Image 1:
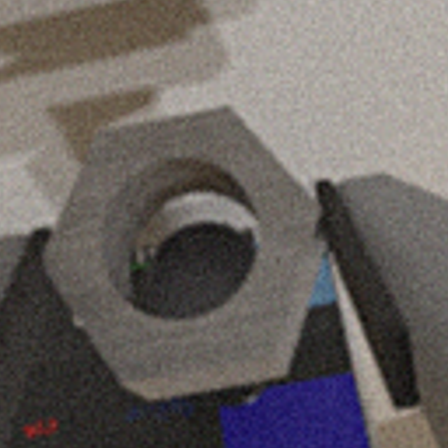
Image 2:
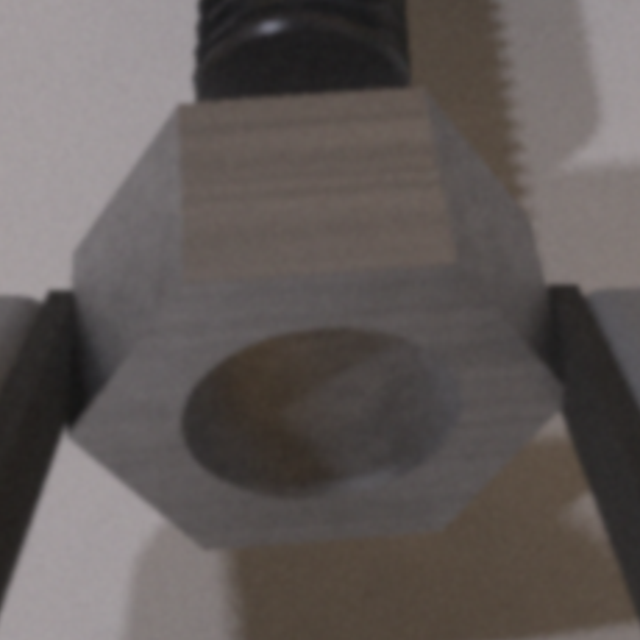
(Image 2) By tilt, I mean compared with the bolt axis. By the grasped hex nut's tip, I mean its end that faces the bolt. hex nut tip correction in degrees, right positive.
4.4
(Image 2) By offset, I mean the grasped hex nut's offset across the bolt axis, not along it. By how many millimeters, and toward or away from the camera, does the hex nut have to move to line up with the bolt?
0.9 mm away from the camera.
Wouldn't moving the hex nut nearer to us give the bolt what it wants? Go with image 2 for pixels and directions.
No
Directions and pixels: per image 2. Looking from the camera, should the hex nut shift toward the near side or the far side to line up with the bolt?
Far side
